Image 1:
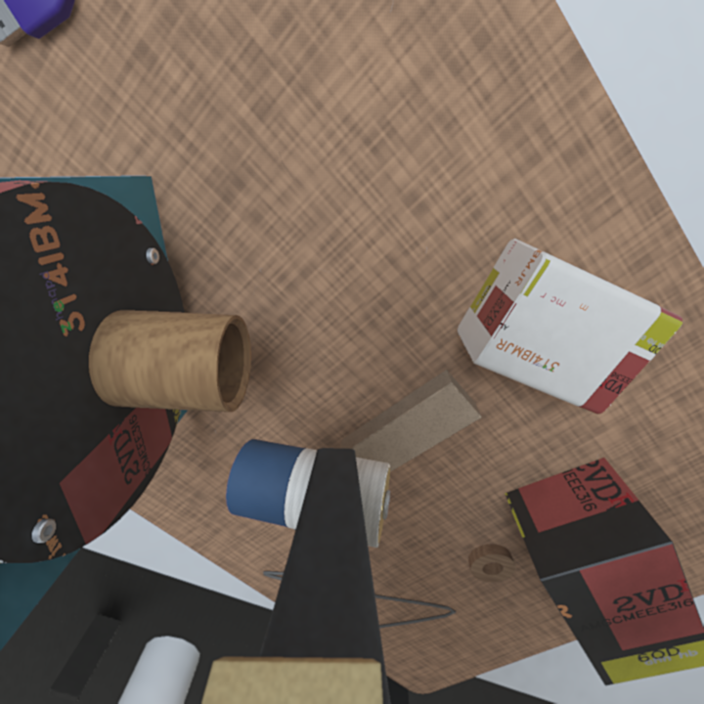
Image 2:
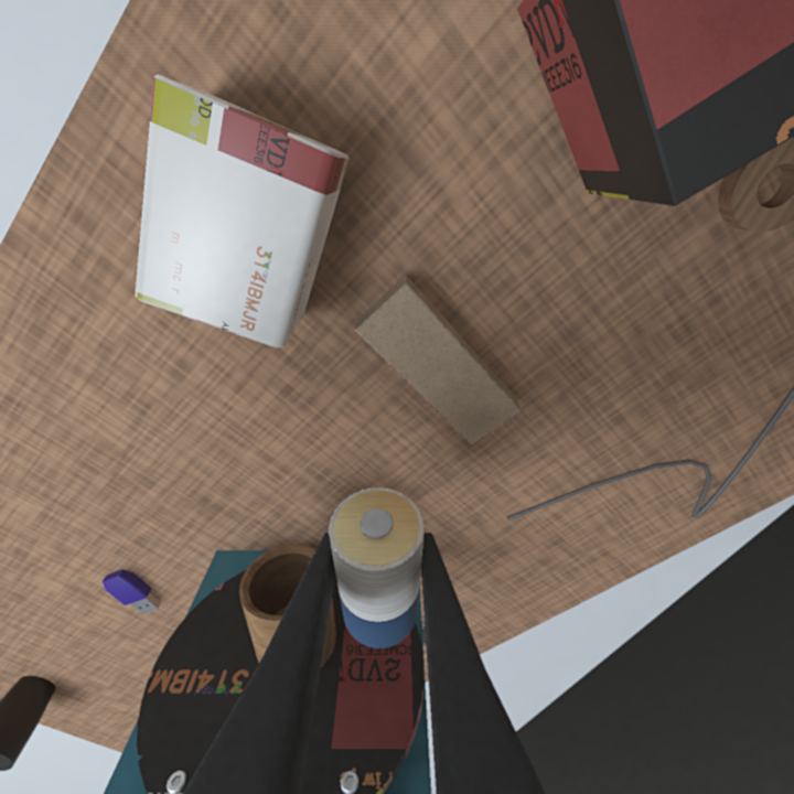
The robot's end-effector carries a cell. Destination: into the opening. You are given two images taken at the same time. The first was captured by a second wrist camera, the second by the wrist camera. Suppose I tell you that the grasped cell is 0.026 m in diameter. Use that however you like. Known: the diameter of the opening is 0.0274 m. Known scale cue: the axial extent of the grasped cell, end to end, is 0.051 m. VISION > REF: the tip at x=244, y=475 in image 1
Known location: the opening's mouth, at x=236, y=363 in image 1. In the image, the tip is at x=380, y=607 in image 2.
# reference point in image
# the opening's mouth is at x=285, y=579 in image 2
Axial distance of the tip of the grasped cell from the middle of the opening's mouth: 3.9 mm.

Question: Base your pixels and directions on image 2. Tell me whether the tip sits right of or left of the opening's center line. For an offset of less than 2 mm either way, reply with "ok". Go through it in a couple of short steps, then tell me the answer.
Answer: Tip at x=380, y=607, opening at x=285, y=579
Gap along the axis ≈ 3.9 mm
Pushed straight in, it lands at x=380, y=614
Its miss has a component of 91.0 px right
Scale that way ≈ 2.78 px/mm
Offset = 91.0 / 2.78 = 32.7 mm
Answer: right

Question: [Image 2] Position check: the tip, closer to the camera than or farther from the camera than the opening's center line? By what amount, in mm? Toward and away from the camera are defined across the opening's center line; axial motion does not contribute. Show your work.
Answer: Image 2: tip at x=380, y=607, opening at x=285, y=579
Image 1: tip at x=244, y=475, opening at x=236, y=363
Let g be the gap along the axis, d the offset away from image 2's camera, and s the offset to the right in image 2
s ≈ 32.7 mm
In image 2 it looks -18.7 mm out along the axis: 0.63 g + 0.77 d - 0.11 s = -18.7
In image 1 it looks 5.4 mm out along the axis: 0.94 g + 0.25 d + 0.23 s = 5.4
Solving: g = 3.8 mm, d = -22.7 mm
Answer: 22.7 mm closer

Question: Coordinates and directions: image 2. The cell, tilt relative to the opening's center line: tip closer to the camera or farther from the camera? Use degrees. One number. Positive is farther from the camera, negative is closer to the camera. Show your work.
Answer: Tip at x=380, y=607
50 mm back along its center line: x=376, y=524
If it were straight, that would be at x=377, y=500
The difference has a component of 22.2 px closer to the camera
At about 2.61 px/mm, that's 22.2 / 2.61 = 8.5 mm
Its tail end leans asin(8.5 / 50) = 10° that way, so its tip points farther from the camera
Answer: 10

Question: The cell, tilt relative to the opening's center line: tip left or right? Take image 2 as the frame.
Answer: right
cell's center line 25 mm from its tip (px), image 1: x=312, y=489
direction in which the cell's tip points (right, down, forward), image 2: [0.00, 0.77, 0.63]
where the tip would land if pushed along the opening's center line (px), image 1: x=234, y=475
